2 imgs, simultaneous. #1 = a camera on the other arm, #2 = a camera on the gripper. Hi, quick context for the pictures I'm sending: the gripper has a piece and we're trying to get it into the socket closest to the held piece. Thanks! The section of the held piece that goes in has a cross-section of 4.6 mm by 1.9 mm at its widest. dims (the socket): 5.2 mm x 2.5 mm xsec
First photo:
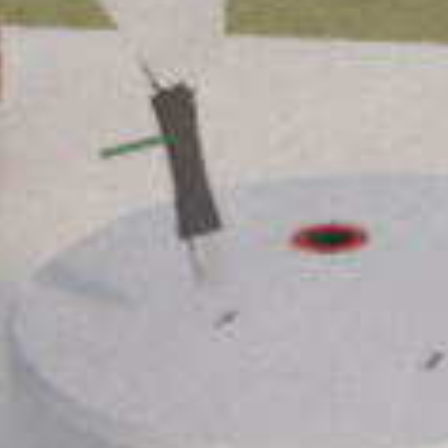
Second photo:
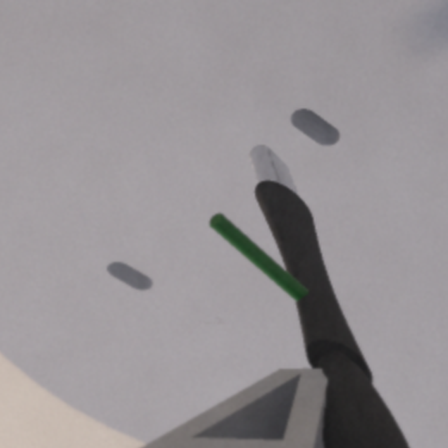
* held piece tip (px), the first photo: (211, 285)
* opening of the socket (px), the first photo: (220, 319)
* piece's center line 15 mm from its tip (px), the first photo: (186, 163)
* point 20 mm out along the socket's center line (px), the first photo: (211, 168)
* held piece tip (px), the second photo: (268, 161)
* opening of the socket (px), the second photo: (315, 127)
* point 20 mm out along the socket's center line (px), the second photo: (299, 297)
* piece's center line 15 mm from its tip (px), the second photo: (309, 279)
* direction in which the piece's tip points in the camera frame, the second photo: [-0.29, -0.58, 0.76]
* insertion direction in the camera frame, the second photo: [0.00, -0.67, 0.74]
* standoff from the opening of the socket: 6.4 mm
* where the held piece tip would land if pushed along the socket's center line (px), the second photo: (275, 113)
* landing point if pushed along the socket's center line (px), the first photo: (214, 332)

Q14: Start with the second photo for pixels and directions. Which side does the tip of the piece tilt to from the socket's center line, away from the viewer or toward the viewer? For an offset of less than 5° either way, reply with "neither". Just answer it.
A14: away

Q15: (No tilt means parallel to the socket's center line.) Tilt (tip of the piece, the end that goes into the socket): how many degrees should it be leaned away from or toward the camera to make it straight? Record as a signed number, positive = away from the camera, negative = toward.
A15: -7°

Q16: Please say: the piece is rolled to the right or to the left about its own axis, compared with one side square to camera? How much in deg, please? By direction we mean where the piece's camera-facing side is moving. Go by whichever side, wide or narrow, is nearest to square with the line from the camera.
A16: 21° left

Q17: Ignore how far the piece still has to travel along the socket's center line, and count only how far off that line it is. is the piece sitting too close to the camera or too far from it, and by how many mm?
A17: too close to the camera, 1.1 mm

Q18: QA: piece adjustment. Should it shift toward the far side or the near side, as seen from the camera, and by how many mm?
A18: Far side, 1.1 mm

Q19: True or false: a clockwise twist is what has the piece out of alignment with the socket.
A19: True

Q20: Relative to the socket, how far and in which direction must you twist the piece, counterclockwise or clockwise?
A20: Twist it 14° counterclockwise.

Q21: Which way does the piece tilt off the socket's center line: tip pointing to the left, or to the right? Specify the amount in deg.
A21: 16° left

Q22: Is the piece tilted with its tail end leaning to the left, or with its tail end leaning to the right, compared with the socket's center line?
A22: right

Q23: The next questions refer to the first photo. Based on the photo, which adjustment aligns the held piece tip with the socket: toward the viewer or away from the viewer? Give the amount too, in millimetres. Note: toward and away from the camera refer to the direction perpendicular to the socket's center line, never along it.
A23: 3.8 mm away

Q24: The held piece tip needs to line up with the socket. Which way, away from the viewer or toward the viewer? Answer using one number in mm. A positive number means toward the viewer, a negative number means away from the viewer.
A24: -3.8
